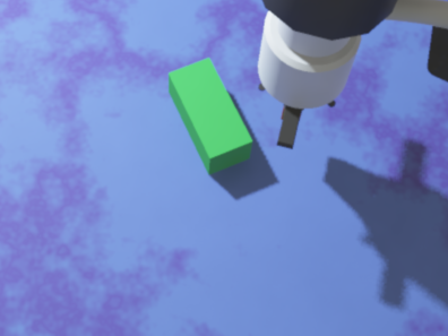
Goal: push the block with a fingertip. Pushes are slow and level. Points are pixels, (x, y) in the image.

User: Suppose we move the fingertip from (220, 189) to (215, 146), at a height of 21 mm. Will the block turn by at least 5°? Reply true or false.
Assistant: false
